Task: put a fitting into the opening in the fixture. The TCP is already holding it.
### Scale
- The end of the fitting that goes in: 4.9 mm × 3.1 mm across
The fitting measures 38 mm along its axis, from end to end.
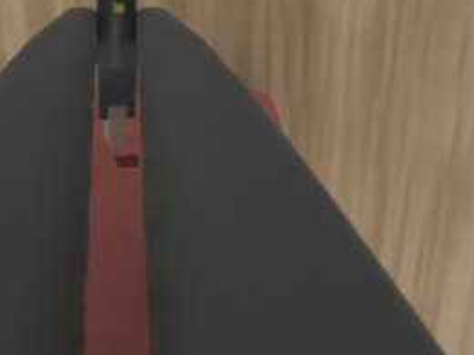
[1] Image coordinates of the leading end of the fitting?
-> [116, 140]
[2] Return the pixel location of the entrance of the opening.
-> [127, 161]
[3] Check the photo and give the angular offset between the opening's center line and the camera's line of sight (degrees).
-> 47°
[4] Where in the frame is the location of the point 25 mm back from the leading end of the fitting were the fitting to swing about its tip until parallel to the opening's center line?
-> [109, 33]
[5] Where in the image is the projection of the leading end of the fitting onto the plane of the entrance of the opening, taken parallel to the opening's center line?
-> [118, 170]
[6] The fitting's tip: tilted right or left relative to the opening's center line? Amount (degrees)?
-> Left, 3°
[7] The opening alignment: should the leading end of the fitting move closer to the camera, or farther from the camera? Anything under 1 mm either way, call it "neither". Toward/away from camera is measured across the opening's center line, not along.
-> Farther
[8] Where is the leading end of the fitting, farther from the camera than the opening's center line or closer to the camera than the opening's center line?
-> Closer
